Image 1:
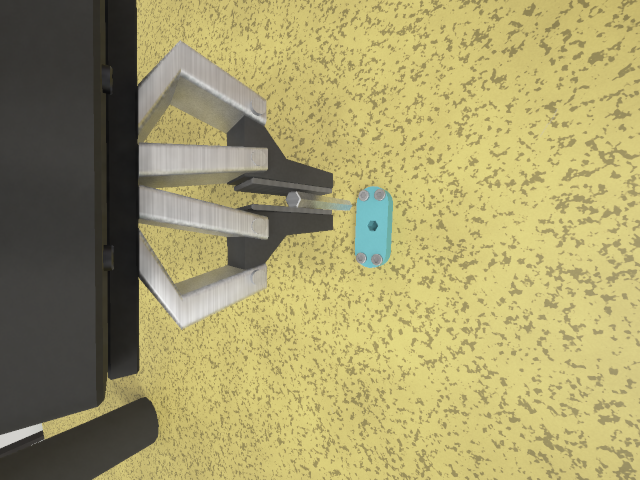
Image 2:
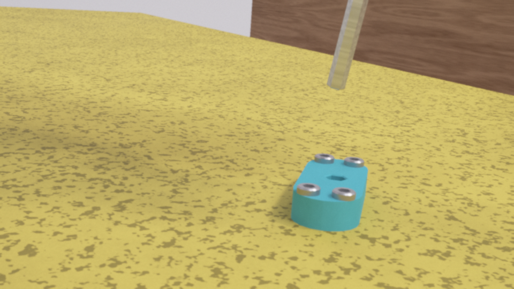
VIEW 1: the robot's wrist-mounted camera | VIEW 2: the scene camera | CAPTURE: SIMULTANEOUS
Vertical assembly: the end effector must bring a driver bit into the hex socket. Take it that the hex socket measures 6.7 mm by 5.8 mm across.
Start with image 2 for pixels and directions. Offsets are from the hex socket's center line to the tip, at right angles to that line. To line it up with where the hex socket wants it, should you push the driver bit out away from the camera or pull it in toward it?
Pull in

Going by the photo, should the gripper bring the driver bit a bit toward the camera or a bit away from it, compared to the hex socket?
A bit toward the camera, 9.6 mm.

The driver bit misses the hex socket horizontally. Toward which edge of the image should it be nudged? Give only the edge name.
right

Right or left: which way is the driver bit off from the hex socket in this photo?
It's off to the left.

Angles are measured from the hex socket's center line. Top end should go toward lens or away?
away

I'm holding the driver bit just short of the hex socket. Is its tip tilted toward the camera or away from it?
Away from the camera.

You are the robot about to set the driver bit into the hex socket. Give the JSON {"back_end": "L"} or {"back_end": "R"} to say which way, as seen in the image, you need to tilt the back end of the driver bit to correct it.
{"back_end": "L"}

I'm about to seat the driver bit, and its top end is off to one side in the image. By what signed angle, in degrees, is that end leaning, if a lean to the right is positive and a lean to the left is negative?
9.1°

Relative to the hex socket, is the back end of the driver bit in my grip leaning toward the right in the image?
Yes
